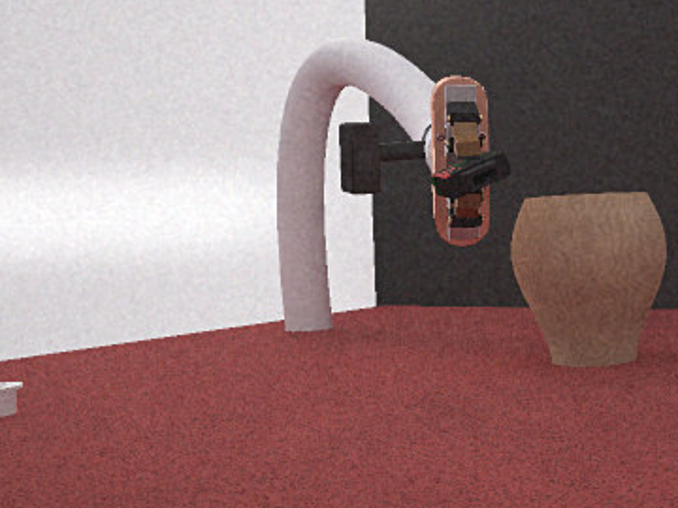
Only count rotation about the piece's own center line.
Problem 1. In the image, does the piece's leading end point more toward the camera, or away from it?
Toward

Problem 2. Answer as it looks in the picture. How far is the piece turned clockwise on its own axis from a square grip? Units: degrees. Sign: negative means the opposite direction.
-19

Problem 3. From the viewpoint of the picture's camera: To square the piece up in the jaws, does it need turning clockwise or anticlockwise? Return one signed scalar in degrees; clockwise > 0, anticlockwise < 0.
+19

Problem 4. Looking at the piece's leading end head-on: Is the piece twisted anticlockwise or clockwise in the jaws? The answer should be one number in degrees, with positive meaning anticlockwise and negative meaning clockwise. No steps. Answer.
+19
